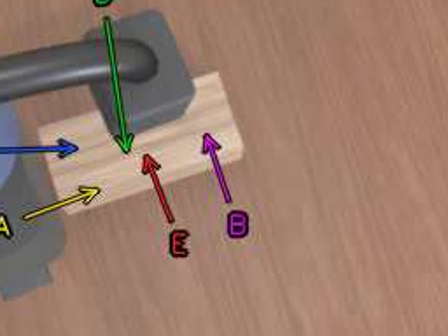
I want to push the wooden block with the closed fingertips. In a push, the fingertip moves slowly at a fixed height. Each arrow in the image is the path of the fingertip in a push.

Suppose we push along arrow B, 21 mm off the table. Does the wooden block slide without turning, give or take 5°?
No.
